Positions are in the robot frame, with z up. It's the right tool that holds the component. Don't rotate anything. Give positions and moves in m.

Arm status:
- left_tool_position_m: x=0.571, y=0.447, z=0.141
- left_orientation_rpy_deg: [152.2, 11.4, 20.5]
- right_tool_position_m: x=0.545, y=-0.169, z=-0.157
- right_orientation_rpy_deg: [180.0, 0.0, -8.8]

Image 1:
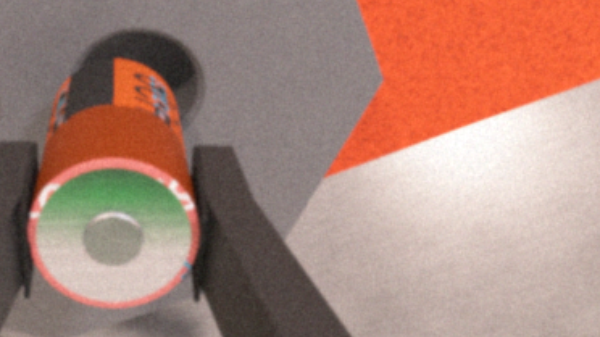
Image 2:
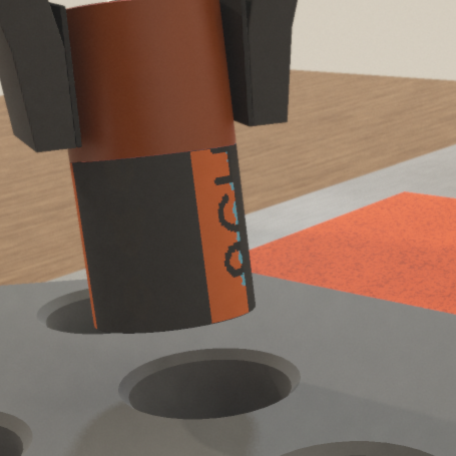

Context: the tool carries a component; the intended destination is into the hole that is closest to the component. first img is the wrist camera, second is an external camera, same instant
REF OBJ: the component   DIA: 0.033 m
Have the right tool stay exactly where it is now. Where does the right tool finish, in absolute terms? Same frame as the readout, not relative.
x=0.545, y=-0.169, z=-0.157

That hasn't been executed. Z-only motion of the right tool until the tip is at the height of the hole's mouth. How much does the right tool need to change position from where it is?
x=0.000, y=0.000, z=-0.016
